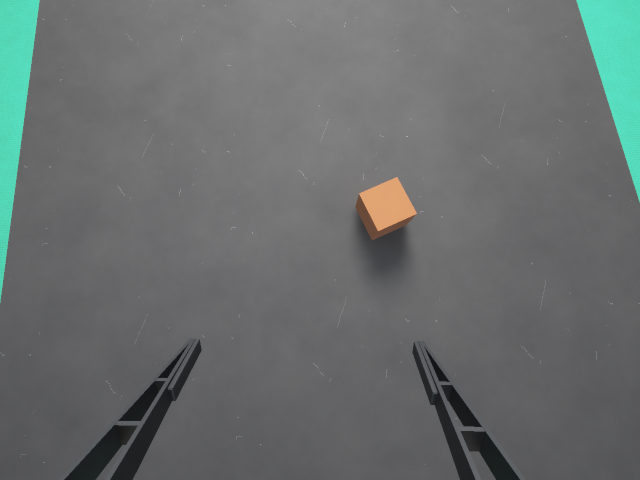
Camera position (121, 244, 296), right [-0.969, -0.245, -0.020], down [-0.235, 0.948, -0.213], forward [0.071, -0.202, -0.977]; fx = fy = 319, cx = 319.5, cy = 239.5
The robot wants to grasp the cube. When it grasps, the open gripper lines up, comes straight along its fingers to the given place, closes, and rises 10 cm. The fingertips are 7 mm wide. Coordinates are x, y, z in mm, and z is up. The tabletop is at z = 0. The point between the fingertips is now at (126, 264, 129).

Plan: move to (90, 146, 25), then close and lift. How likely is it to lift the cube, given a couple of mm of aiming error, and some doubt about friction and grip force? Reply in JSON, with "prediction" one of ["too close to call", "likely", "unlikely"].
{"prediction": "likely"}
